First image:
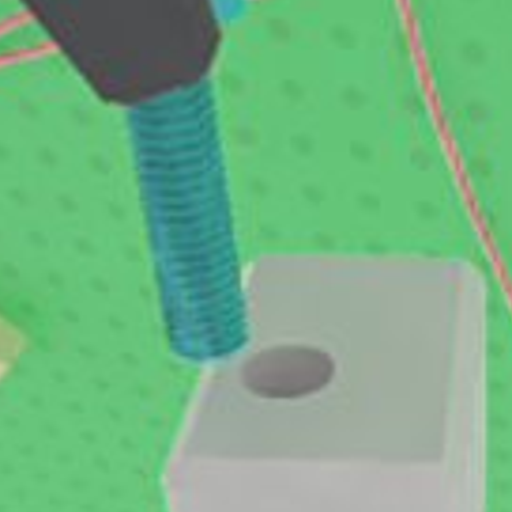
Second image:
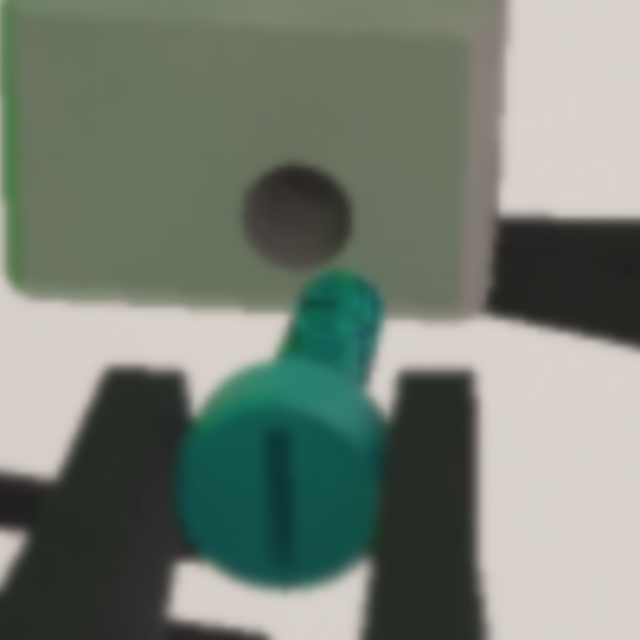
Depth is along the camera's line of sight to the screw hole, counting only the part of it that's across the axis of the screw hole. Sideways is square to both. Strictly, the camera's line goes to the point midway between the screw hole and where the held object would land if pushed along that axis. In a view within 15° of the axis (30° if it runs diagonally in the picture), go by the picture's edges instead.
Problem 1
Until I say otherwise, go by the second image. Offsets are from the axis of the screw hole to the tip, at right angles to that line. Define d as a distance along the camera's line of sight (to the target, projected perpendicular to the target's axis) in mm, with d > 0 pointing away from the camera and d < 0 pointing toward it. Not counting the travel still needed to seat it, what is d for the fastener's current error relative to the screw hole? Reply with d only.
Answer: 3.2

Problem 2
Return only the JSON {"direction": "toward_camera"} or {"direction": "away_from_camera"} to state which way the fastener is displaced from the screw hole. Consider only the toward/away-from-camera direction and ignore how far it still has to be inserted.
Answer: {"direction": "away_from_camera"}

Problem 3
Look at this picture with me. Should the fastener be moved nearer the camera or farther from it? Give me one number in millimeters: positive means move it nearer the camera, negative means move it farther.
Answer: +3.2 mm

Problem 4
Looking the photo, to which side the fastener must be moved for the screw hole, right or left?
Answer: Left

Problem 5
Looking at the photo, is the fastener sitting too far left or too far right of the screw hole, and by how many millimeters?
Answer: Too far right, 4.9 mm
